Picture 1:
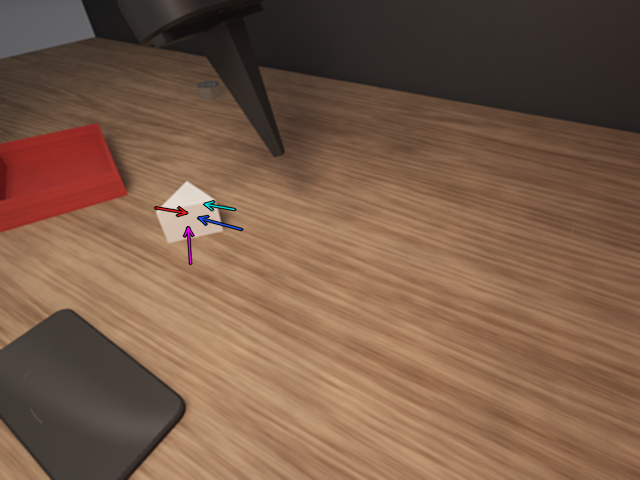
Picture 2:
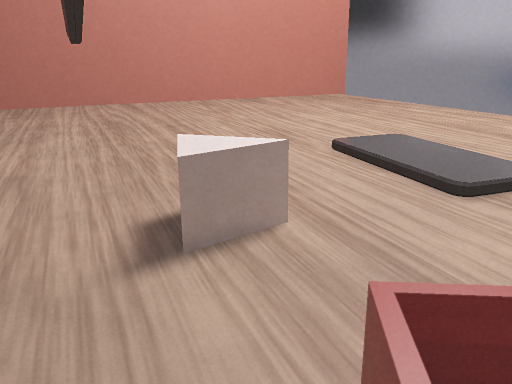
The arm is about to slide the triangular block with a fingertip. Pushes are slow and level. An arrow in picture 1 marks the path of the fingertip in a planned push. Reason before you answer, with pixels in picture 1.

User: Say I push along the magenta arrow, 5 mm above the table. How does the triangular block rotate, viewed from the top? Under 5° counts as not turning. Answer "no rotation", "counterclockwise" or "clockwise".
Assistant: Center of mass: [191, 213]
Path: [190, 263] to [188, 227]
Looking along the push, its line passes 7 mm left of the center of mass.
Pushing on the left turns it clockwise.
Answer: clockwise
